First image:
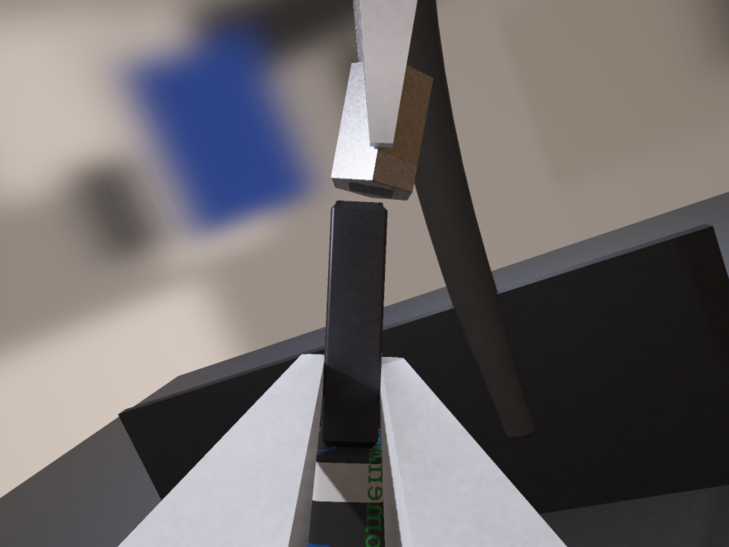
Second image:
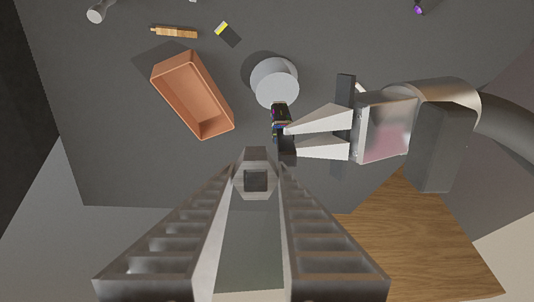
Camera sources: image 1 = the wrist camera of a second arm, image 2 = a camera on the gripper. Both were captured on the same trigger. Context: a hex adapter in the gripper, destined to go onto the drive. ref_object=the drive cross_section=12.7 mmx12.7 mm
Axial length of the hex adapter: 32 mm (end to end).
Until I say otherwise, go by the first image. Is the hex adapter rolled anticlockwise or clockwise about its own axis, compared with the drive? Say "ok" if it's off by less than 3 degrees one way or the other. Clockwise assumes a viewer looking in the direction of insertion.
ok

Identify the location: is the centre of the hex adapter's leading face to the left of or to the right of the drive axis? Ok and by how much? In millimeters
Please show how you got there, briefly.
Leading end at (371,190), drive at (359,205)
Gap along the axis ≈ 8.6 mm
Pushed straight on, it lands at (370,219)
Its miss has a component of 11.2 px to the right
Scale that way ≈ 3.81 px/mm
Offset = 11.2 / 3.81 = 2.9 mm
Final answer: 2.9 mm right

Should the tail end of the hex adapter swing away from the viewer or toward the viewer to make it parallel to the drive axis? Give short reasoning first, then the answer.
Leading end at (371,190)
10 mm back along its center line: (377,156)
If it were straight, that would be at (372,156)
The difference has a component of 0.4 px toward the viewer
At about 1.06 px/mm, that's 0.4 / 1.06 = 0.4 mm
Its tail end leans asin(0.4 / 10) = 2° that way, so its leading end points away from the viewer
Final answer: away

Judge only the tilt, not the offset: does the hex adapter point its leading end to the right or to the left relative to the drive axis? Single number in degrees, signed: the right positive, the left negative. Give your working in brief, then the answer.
Leading end at (371,190)
10 mm back along its center line: (377,156)
If it were straight, that would be at (372,156)
The difference has a component of 4.7 px to the right
At about 3.46 px/mm, that's 4.7 / 3.46 = 1.4 mm
Its tail end leans asin(1.4 / 10) = 8° that way, so its leading end points to the left
Final answer: -8

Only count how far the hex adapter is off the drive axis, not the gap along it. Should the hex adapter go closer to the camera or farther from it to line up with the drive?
Closer

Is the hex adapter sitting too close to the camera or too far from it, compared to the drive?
Too far
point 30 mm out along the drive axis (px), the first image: (364,79)
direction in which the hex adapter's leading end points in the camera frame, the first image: [-0.18, 0.98, 0.01]
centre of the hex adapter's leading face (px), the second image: (255,162)
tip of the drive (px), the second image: (287,160)
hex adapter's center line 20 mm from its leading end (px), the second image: (255,173)
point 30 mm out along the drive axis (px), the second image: (291,182)
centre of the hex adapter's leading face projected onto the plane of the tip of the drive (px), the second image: (256,157)

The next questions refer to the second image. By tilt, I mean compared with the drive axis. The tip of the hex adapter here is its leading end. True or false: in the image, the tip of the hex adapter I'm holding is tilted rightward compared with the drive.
False

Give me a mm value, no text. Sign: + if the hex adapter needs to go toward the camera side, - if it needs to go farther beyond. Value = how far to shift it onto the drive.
-3.9
